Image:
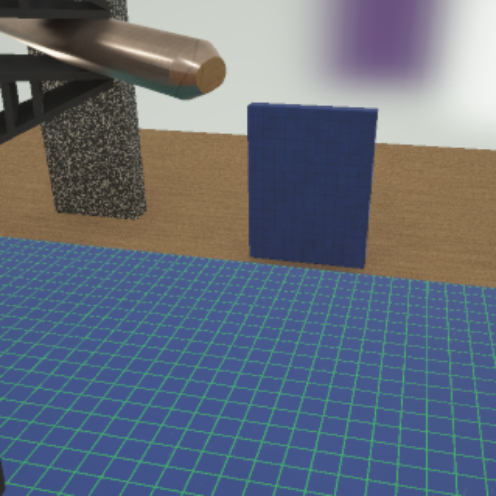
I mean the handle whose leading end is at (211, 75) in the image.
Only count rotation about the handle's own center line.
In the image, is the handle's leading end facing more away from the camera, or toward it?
Toward
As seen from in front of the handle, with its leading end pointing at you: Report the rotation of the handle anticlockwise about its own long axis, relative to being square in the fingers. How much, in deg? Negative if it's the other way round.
19.7
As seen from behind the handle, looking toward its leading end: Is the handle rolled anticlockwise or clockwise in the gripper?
Clockwise
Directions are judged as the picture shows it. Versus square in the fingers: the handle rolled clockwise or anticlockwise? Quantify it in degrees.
19.7° anticlockwise
